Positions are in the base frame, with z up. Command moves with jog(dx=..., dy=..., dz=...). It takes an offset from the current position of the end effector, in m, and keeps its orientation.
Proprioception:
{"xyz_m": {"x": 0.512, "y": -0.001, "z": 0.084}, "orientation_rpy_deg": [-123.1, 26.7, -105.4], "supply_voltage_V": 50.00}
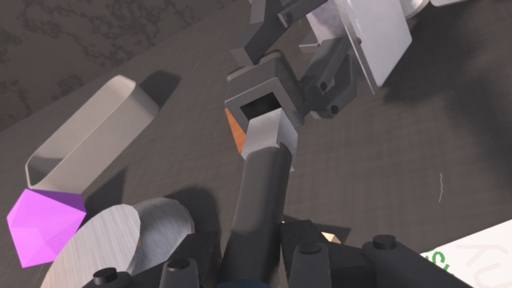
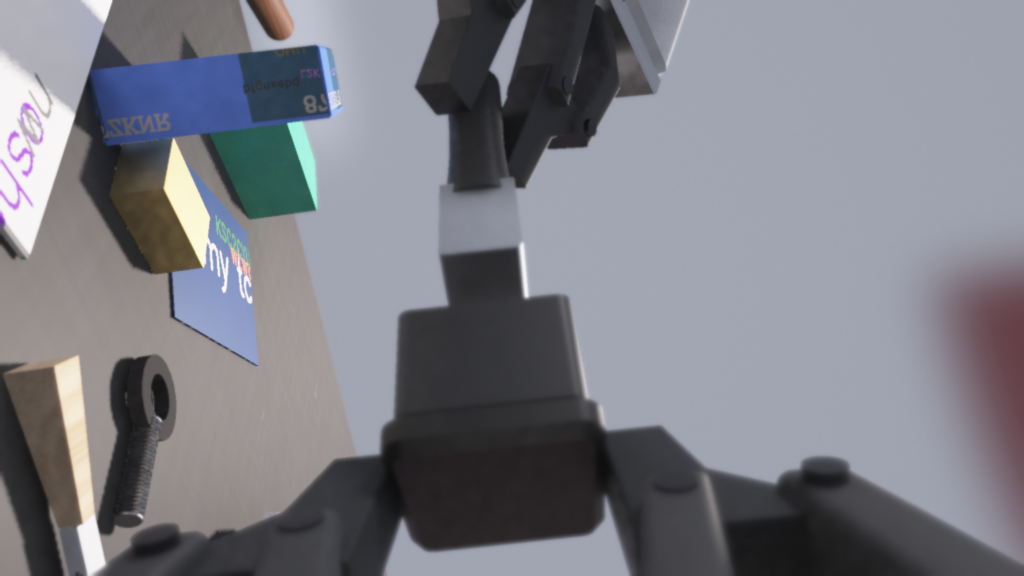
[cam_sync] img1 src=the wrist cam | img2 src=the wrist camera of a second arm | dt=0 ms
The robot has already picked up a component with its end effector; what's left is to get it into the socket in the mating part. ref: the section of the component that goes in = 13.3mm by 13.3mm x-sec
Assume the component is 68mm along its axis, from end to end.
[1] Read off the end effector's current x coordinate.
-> 0.512 m
